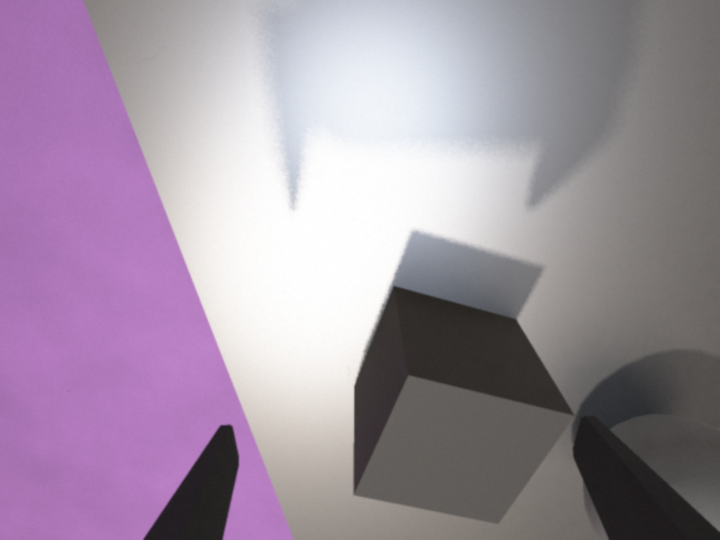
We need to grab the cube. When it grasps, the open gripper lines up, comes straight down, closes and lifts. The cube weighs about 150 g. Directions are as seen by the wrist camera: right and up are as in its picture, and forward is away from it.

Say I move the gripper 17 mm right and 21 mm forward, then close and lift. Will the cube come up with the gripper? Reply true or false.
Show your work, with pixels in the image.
Open fingertips: (315, 410) and (597, 404)
Their height above the table: 60 mm
Way in: clear.
Between the pads: nothing. They close 5 mm short of it.
Answer: false
